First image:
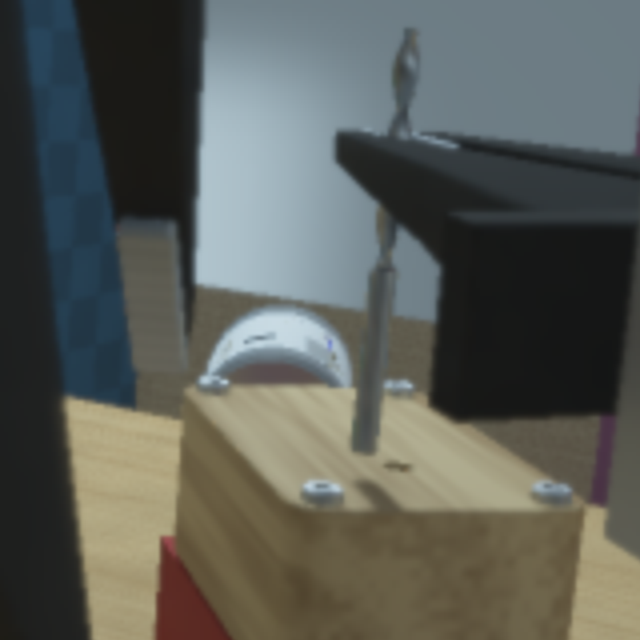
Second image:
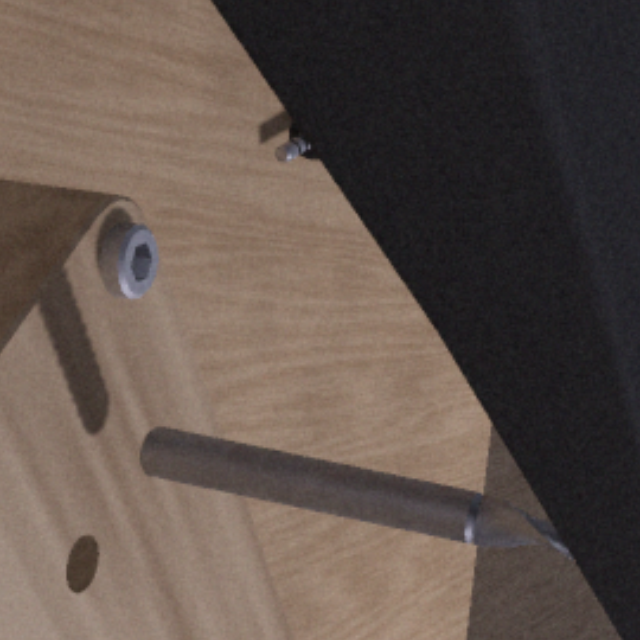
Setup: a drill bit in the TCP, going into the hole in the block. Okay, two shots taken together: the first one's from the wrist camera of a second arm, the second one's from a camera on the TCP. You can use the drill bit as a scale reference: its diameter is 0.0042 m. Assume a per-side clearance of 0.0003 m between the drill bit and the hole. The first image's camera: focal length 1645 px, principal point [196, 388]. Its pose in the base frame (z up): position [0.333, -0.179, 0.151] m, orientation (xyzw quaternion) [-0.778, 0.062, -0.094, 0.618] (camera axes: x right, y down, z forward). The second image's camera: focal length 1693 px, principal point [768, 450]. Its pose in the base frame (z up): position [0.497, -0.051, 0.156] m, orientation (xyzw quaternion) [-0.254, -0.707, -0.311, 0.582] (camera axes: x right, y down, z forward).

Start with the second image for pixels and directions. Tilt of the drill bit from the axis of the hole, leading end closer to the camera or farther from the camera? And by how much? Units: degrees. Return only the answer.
1 deg closer

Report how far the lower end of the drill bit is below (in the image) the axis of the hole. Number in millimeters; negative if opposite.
-10.1

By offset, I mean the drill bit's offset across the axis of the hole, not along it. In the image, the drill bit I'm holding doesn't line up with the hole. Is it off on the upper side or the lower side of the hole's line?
upper

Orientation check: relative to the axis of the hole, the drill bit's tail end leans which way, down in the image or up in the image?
Down

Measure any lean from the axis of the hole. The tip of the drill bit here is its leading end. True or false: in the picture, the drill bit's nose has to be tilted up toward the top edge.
False

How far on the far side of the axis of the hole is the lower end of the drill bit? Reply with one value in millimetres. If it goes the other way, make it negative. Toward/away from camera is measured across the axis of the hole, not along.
+0.1
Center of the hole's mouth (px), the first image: [398, 466]
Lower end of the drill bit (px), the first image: [363, 452]
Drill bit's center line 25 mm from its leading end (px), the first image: [381, 290]
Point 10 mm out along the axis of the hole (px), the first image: [404, 405]
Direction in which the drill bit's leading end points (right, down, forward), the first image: [-0.09, 0.98, 0.18]
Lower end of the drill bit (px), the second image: [150, 450]
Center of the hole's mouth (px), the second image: [82, 563]
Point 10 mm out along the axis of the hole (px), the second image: [196, 582]
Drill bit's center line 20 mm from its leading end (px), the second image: [379, 498]
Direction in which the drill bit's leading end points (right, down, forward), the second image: [-0.97, -0.19, 0.12]
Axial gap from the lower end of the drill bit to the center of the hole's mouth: 3.8 mm
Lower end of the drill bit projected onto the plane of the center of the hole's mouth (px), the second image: [107, 443]
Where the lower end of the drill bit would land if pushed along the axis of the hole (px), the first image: [360, 477]

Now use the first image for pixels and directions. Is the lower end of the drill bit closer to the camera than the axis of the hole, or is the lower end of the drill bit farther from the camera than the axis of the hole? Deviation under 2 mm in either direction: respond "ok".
Closer

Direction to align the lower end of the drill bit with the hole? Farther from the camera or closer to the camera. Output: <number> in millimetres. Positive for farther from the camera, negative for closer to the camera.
+8.3
